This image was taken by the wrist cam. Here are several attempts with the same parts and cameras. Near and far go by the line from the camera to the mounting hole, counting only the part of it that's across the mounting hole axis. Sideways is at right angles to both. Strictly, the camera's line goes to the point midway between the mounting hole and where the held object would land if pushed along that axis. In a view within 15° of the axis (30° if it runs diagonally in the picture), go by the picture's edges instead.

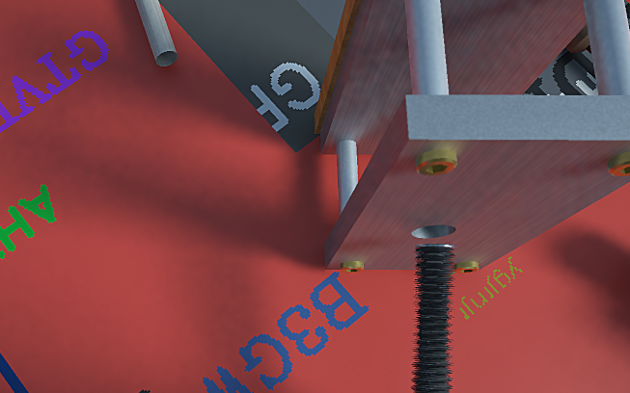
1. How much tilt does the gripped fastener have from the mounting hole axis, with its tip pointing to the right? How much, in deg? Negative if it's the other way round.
6
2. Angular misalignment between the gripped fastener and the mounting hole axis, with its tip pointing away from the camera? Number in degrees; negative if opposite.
-9
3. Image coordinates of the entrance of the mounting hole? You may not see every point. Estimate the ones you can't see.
(433, 231)
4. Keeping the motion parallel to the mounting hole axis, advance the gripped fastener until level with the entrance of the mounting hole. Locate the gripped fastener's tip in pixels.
(433, 231)
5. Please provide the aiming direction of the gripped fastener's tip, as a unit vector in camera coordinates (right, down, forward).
[0.04, -1.00, 0.05]

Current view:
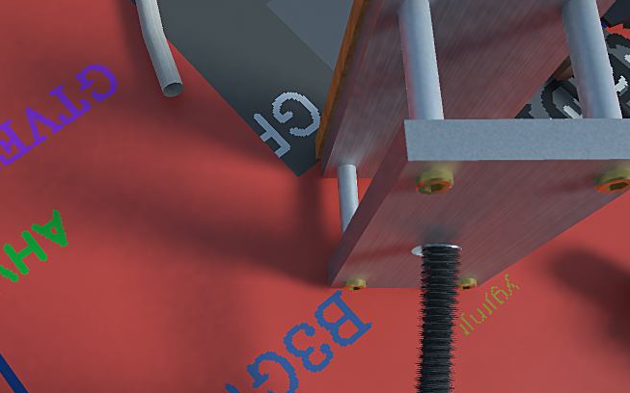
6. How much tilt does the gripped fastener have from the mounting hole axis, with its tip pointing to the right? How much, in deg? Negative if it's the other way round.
9
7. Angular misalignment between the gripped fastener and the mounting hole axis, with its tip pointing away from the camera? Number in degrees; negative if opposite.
-9
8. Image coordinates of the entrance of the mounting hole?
(432, 249)
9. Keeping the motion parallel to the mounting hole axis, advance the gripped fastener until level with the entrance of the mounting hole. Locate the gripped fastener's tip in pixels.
(440, 241)
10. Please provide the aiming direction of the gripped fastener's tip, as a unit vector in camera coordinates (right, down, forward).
[0.08, -0.99, 0.08]

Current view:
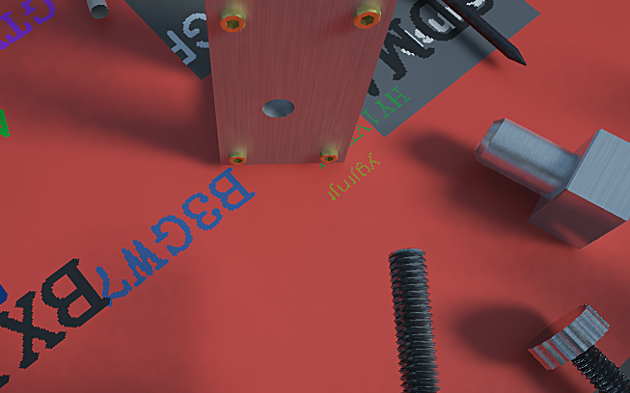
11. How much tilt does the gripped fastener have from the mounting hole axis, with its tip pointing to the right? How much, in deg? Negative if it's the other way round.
0
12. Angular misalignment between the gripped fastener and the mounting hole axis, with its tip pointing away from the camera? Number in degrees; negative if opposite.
0
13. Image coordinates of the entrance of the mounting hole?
(278, 108)
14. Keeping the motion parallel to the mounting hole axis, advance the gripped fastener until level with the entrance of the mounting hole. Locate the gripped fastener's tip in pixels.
(387, 73)
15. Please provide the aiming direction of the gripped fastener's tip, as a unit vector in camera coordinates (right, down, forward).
[-0.01, -0.96, 0.29]

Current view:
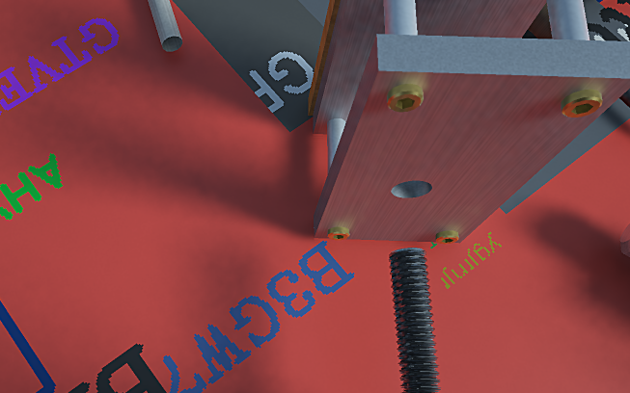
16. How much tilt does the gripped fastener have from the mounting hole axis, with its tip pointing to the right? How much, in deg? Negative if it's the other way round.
-2
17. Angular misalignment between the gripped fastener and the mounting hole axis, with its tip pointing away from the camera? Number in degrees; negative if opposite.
-1
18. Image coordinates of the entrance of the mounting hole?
(411, 189)
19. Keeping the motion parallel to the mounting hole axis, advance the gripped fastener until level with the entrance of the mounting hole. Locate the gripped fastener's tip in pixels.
(403, 198)
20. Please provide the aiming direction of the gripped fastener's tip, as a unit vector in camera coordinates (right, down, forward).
[-0.01, -0.96, 0.28]

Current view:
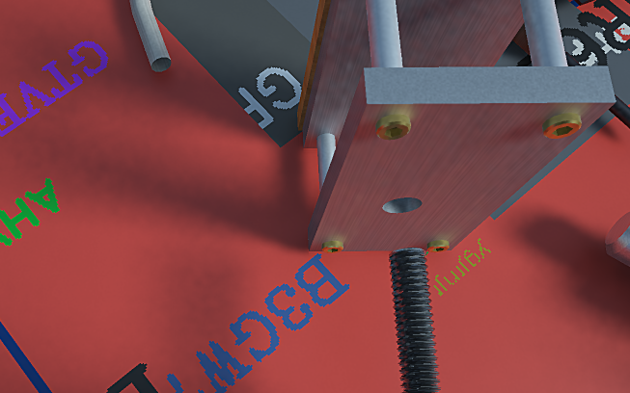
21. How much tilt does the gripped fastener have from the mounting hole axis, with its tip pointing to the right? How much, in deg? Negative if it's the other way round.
0
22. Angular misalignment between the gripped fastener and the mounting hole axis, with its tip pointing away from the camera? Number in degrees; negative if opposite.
0
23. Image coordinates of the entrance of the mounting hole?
(402, 205)
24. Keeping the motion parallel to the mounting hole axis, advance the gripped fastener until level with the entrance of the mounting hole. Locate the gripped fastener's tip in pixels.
(402, 205)
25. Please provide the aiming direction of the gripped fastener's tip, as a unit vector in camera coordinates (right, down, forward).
[-0.01, -0.96, 0.28]

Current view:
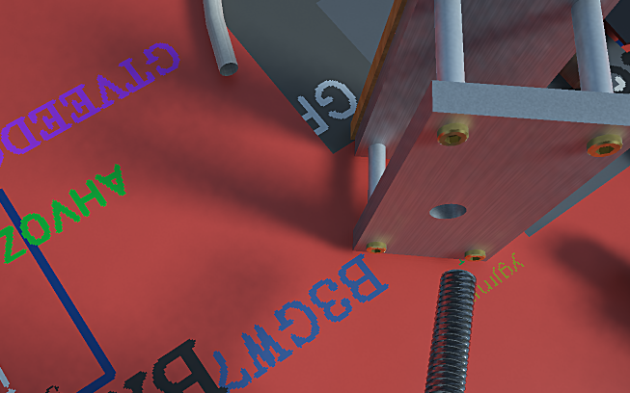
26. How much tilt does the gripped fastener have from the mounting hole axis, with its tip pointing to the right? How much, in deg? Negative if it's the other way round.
7
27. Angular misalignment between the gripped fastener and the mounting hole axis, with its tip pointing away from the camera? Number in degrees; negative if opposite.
17
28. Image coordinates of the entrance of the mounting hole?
(447, 211)
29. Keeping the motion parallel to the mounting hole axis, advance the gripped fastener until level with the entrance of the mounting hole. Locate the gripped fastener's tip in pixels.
(455, 212)
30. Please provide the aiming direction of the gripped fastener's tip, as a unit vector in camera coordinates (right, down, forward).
[0.30, -0.82, 0.50]

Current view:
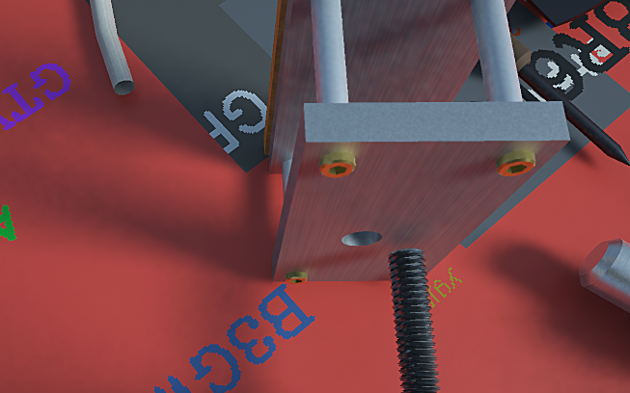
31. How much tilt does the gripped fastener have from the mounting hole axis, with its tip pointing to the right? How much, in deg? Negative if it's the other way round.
0
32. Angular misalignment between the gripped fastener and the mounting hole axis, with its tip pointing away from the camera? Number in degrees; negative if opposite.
0
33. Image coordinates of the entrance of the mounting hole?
(361, 238)
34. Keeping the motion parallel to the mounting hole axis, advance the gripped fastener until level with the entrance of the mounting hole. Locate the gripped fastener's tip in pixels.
(405, 244)
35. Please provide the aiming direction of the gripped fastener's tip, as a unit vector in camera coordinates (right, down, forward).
[-0.01, -0.95, 0.30]

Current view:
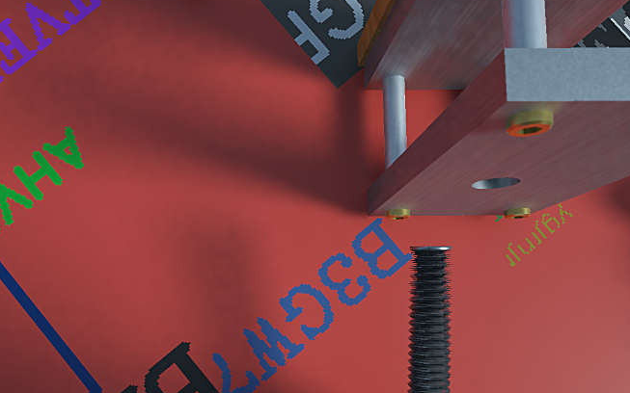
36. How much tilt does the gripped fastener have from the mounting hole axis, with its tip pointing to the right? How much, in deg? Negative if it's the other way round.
3
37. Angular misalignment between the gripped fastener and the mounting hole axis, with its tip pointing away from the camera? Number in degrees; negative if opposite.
-8
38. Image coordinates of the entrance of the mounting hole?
(495, 183)
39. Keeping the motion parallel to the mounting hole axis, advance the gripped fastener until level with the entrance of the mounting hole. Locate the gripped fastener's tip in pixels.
(428, 185)
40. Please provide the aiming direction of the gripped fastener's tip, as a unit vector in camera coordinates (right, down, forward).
[-0.01, -1.00, -0.07]
